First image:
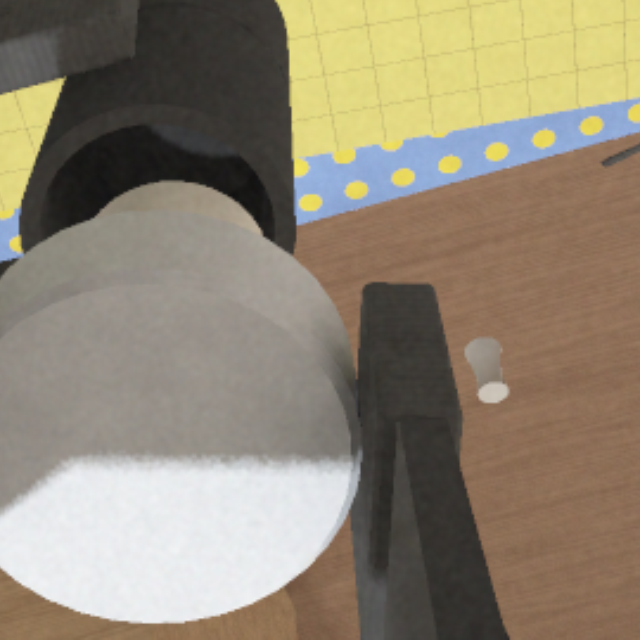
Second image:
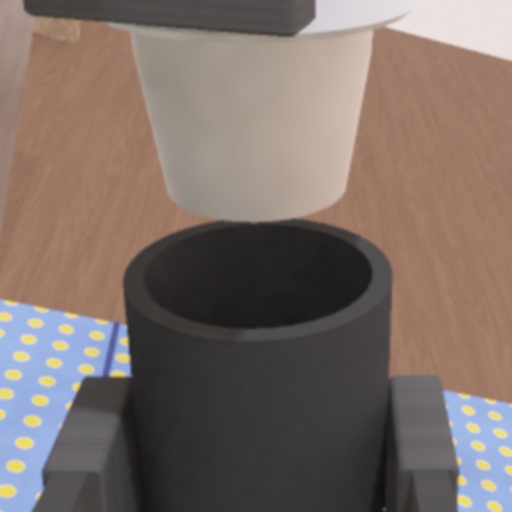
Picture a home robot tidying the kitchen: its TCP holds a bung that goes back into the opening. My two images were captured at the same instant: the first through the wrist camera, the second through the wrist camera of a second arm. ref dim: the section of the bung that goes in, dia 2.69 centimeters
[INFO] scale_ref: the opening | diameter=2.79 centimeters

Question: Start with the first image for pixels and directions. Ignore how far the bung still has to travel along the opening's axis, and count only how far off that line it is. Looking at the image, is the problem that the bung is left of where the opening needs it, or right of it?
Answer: It's right of it.

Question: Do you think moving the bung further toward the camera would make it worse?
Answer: Yes
